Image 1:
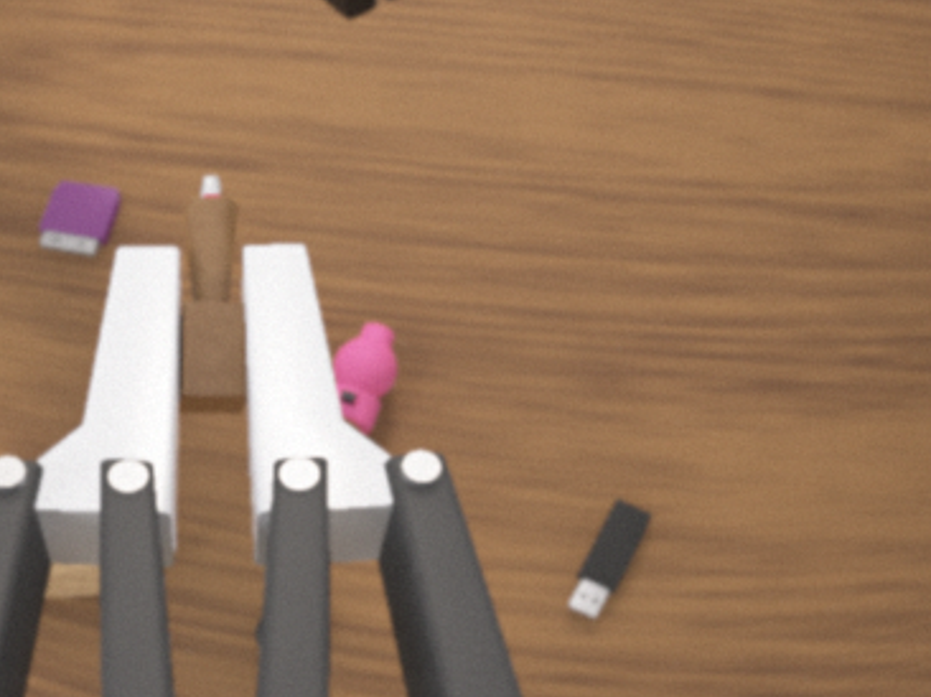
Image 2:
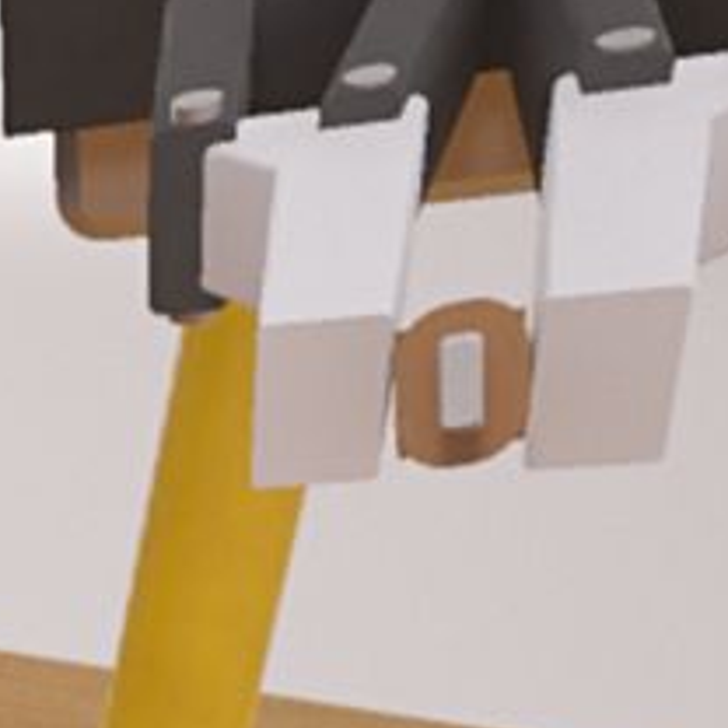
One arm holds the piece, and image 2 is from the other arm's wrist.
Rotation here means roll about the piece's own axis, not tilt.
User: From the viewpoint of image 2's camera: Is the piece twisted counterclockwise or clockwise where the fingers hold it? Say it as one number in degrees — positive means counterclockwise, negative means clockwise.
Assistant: 6.2
